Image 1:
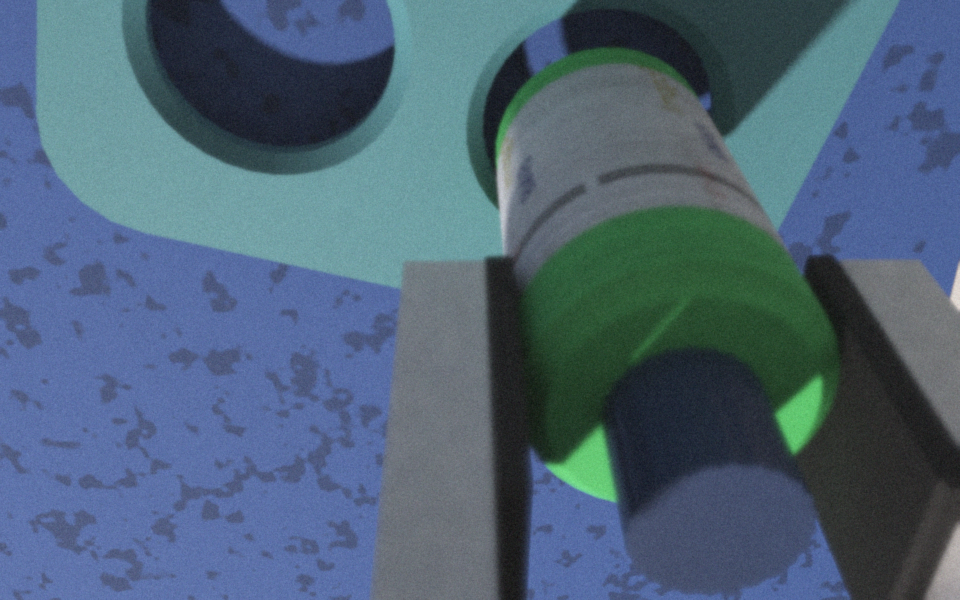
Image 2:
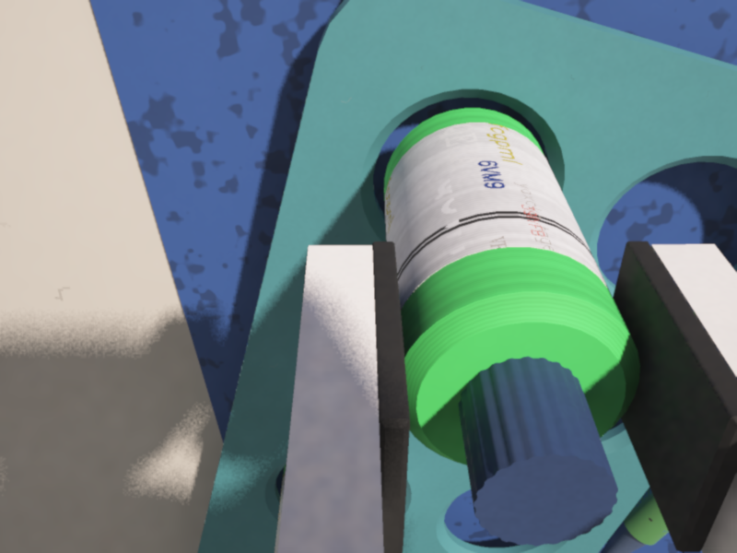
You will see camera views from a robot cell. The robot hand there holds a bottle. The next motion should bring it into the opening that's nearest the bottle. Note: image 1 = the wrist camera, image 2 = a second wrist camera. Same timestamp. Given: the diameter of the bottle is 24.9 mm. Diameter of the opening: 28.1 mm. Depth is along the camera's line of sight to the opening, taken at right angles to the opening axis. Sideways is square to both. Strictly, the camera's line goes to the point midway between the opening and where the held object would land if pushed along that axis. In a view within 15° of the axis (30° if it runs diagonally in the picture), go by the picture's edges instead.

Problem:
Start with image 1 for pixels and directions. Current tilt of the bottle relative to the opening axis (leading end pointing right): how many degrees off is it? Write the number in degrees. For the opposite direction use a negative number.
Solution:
0

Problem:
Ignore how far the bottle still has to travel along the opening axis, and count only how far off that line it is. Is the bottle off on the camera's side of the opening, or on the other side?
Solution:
the other side

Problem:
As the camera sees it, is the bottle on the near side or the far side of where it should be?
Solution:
the far side
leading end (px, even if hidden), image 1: (598, 143)
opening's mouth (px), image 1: (600, 131)
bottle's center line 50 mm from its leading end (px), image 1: (686, 424)
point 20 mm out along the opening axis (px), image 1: (626, 212)
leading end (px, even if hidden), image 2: (463, 179)
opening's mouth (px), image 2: (462, 187)
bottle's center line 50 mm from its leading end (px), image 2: (522, 414)
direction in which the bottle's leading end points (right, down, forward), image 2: [-0.01, -0.57, 0.82]
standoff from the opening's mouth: 0.2 mm
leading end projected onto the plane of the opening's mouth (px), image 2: (463, 178)
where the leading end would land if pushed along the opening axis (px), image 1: (598, 143)
